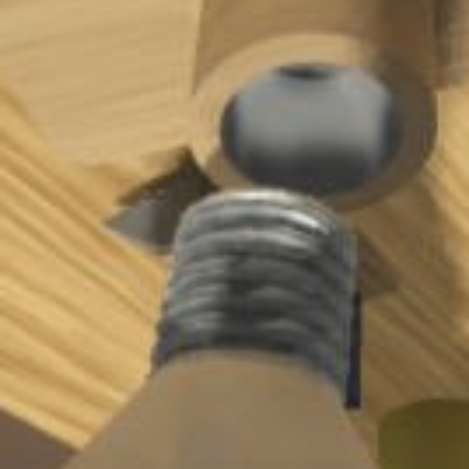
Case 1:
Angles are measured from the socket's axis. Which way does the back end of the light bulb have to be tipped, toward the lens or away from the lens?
Toward the lens

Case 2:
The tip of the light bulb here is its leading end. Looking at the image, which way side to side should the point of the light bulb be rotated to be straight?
Left

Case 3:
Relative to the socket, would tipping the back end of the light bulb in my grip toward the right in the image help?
Yes

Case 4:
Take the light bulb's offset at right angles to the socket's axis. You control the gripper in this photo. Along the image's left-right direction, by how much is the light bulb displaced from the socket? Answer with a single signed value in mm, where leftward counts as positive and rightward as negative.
+5.5 mm

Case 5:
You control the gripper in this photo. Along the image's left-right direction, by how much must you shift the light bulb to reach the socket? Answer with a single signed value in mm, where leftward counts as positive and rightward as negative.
-5.5 mm

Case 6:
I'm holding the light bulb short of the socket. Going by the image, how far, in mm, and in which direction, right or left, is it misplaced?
5.5 mm, left

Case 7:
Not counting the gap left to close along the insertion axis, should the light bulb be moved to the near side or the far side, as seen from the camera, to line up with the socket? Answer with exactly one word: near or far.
near
